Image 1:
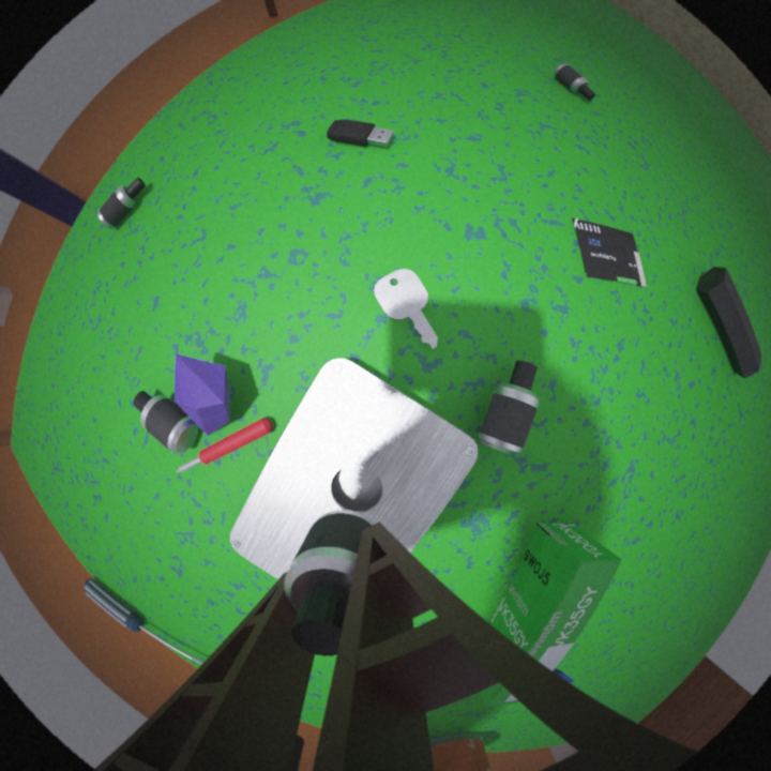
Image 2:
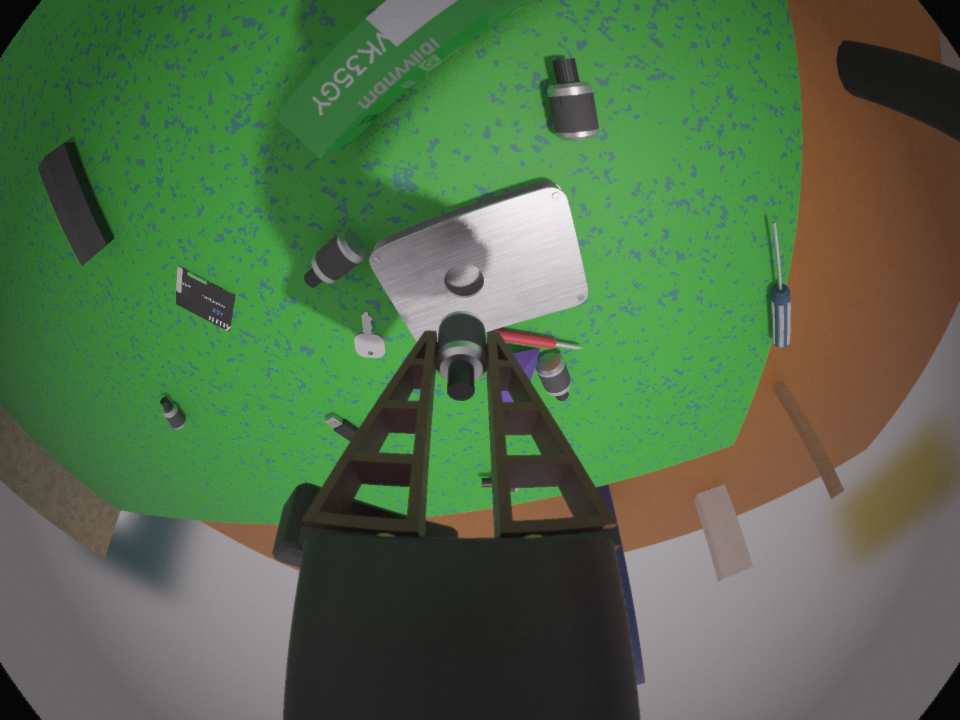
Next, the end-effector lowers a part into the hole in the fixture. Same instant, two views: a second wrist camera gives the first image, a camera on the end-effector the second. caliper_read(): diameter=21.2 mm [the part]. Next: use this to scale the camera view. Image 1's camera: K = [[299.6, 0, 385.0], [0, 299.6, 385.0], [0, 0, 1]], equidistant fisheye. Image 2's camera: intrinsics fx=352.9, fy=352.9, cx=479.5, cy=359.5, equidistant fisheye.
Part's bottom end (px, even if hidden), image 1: (345, 539)
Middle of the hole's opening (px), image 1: (356, 489)
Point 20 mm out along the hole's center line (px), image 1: (351, 508)
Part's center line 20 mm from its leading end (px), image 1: (335, 579)
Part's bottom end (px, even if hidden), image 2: (462, 327)
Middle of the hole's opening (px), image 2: (464, 281)
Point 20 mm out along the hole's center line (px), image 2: (463, 301)
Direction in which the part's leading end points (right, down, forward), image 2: [-0.03, -0.68, 0.73]
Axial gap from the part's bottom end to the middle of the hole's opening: 43 mm
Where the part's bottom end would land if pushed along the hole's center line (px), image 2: (463, 280)
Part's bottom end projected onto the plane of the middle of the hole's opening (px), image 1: (358, 490)
